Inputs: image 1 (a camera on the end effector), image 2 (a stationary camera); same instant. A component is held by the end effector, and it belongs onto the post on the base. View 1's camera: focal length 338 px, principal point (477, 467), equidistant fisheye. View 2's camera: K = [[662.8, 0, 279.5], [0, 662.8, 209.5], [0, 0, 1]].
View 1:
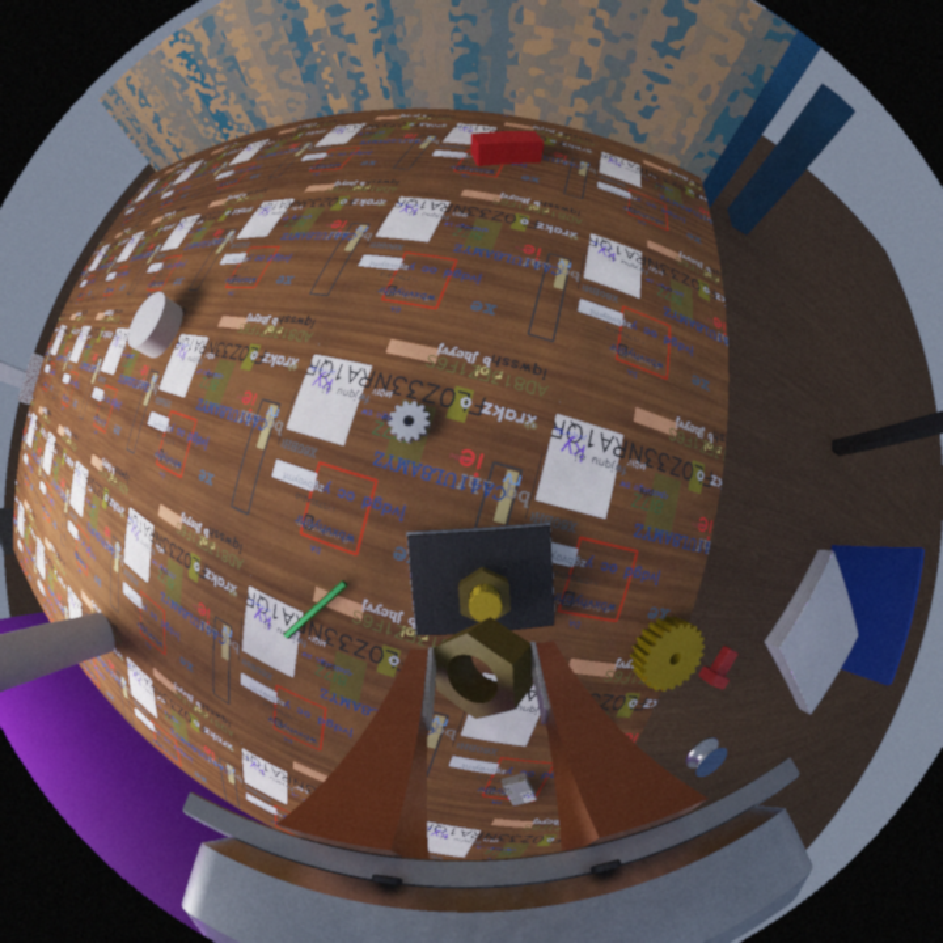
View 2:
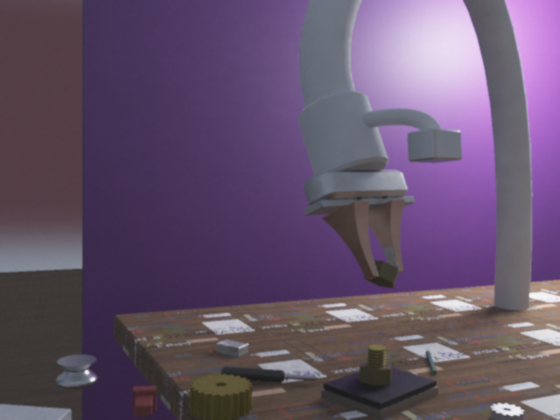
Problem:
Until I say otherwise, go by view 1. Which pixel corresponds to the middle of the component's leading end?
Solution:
(494, 659)
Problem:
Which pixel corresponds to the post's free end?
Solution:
(485, 607)
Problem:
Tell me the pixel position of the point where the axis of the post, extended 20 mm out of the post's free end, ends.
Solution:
(487, 621)
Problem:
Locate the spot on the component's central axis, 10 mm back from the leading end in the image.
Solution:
(477, 673)
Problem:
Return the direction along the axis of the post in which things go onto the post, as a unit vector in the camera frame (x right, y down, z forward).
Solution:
[-0.01, 0.12, 0.99]
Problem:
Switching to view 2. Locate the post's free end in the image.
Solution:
(376, 347)
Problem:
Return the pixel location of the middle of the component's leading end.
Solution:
(378, 281)
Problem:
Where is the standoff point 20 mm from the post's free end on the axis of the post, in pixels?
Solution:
(377, 324)
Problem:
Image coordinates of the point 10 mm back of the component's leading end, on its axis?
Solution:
(382, 270)
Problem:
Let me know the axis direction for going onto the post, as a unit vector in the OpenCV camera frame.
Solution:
[-0.03, 1.00, 0.08]
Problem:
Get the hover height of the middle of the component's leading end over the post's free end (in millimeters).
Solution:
56.3 mm
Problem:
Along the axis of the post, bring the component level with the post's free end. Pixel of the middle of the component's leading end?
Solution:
(376, 347)
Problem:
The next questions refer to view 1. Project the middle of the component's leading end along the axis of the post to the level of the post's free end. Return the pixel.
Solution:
(487, 608)
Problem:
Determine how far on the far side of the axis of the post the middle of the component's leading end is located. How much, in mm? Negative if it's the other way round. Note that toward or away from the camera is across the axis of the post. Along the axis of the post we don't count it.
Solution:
0.5
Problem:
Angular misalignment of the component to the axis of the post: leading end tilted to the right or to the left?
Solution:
Right
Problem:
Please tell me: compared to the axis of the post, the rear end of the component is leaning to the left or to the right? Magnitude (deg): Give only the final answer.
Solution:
Left, 31°
